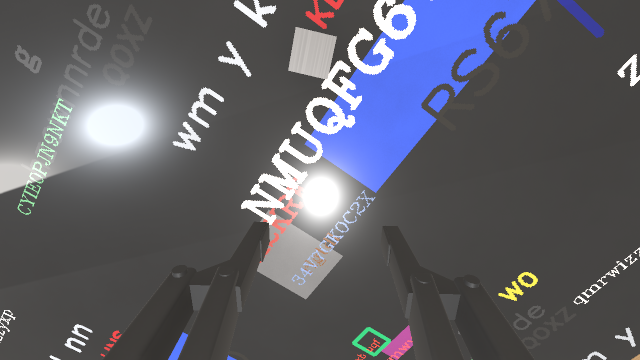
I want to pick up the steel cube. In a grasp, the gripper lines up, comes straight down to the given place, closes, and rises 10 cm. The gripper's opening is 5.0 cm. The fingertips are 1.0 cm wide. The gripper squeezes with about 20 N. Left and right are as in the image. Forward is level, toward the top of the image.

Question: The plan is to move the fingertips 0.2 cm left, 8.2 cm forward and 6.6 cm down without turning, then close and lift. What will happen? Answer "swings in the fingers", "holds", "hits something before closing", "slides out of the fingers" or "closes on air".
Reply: holds
